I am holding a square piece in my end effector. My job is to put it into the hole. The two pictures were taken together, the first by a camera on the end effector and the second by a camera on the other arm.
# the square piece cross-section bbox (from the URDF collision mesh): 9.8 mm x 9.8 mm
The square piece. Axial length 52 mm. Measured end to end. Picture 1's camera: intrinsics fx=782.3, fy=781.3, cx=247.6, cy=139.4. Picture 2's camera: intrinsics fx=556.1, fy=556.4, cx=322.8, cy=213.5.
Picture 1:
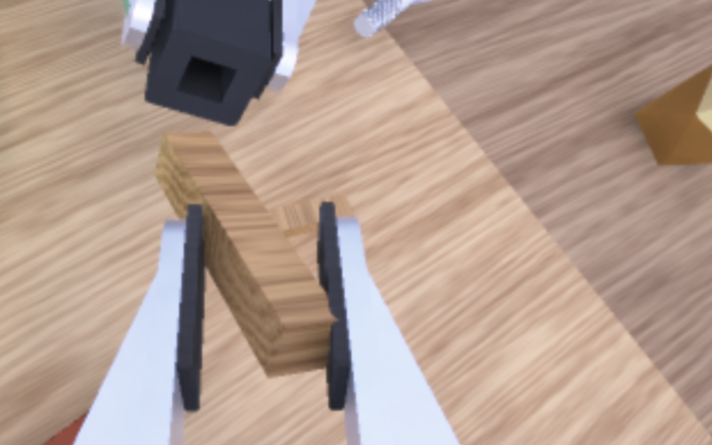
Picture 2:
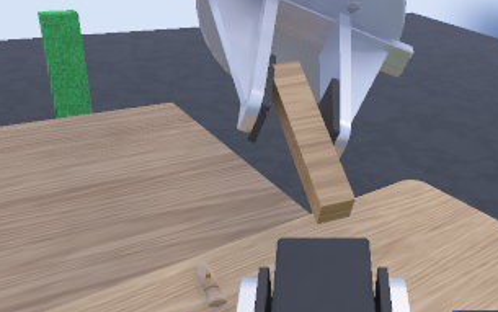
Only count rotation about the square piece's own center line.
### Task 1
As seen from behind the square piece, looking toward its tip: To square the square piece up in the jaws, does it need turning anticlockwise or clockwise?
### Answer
Anticlockwise
